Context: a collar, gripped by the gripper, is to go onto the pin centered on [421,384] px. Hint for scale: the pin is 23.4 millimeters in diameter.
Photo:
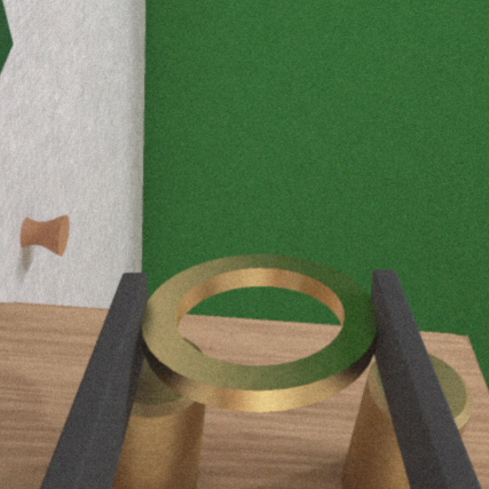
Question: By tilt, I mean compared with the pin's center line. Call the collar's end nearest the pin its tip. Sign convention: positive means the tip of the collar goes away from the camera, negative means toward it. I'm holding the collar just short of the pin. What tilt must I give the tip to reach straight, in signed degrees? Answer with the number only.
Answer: 7.5

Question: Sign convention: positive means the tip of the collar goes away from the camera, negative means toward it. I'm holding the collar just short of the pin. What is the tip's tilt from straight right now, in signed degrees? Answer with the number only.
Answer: -7.5

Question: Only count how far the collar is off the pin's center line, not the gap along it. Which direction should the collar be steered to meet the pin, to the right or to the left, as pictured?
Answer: It should be steered to the right.

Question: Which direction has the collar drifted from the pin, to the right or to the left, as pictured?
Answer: It has drifted to the left.

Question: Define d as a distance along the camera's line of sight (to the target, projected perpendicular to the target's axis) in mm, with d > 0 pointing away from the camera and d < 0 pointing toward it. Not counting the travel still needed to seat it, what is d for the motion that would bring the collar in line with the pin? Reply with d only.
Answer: 11

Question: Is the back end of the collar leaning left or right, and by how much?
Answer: Left, 8.8°

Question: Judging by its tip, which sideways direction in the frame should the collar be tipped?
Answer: Left

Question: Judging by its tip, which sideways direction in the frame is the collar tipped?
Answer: Right
